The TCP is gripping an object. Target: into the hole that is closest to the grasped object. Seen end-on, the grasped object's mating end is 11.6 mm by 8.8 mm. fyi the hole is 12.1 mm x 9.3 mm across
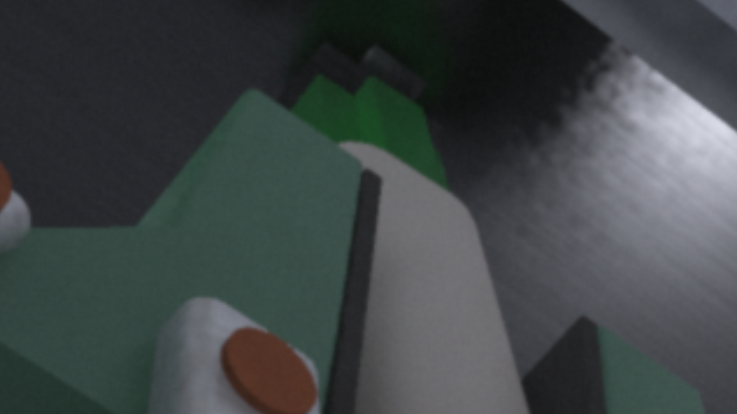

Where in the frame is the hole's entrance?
(357, 116)
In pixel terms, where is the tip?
(354, 144)
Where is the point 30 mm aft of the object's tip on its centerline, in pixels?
(385, 351)
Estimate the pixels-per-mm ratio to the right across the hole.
12.4
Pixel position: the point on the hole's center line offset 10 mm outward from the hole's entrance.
(353, 171)
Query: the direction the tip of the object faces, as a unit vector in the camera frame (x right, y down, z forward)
[-0.14, -0.26, 0.96]
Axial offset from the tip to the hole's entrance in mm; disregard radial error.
5 mm
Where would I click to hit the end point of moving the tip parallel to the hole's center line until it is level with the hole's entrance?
(356, 118)
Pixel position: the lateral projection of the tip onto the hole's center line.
(355, 143)
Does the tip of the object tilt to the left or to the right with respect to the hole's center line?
left
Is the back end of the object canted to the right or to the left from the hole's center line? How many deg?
right, 5 degrees
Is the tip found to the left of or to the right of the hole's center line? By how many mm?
0 mm
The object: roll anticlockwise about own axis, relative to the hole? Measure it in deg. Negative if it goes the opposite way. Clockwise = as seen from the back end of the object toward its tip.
1
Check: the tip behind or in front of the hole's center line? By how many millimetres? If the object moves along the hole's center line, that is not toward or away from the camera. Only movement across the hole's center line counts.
0 mm
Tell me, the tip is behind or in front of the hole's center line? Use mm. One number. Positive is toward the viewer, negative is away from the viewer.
0
